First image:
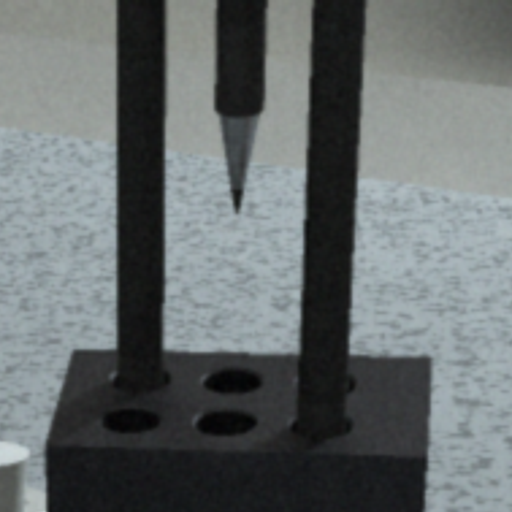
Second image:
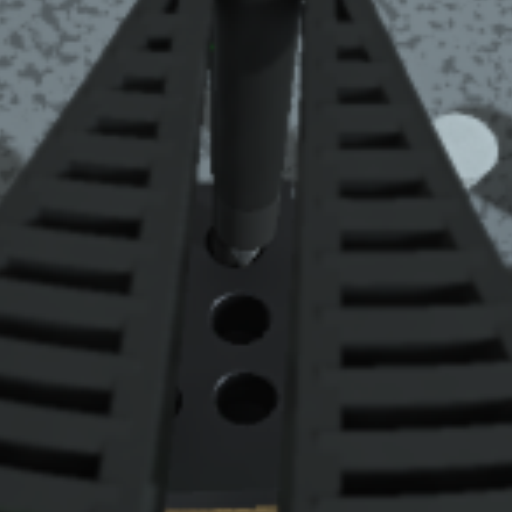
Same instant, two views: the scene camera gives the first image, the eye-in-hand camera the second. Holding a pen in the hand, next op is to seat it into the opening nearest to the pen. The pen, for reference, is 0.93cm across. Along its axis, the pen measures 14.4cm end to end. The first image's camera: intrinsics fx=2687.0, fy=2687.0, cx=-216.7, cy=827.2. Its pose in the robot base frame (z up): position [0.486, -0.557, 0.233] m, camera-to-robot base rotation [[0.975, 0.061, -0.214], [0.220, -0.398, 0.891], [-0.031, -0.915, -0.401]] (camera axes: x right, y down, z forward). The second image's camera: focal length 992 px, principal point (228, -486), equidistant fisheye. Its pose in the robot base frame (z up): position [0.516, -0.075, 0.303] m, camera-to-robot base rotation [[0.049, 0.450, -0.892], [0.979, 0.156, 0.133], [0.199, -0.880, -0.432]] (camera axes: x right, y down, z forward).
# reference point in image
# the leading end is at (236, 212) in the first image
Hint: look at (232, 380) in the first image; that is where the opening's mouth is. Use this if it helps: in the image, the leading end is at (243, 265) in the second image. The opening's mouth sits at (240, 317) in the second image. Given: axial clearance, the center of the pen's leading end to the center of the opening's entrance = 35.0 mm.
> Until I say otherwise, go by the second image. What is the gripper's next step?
It's lined up and straight, so push it straight in.
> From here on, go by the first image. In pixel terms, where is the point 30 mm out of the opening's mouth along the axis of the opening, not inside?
(235, 237)
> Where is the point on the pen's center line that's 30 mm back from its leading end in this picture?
(240, 57)
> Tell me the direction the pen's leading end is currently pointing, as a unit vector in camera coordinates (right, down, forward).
[0.07, 0.82, 0.57]
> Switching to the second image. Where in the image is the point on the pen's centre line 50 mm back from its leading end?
(250, 147)
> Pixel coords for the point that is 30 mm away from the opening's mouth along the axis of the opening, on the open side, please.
(242, 273)
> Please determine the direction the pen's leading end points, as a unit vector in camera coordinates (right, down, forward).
[-0.01, 0.89, 0.45]
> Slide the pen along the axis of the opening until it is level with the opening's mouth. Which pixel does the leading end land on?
(240, 318)
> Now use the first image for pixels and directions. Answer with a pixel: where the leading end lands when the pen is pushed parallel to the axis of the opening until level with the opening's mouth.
(233, 380)
